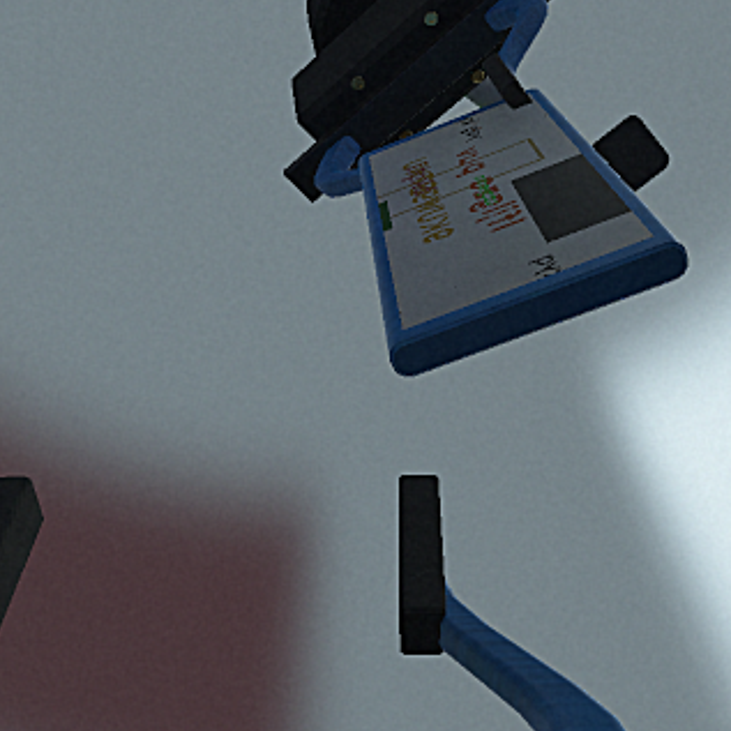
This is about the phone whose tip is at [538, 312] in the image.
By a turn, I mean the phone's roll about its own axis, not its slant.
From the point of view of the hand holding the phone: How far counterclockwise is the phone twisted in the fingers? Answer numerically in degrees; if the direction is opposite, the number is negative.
+19.9

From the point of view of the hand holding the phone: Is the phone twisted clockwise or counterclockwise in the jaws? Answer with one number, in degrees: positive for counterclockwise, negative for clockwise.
+19.9

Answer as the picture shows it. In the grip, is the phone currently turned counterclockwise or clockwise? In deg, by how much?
Clockwise, 19.9 degrees

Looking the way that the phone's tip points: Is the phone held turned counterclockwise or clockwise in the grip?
Counterclockwise
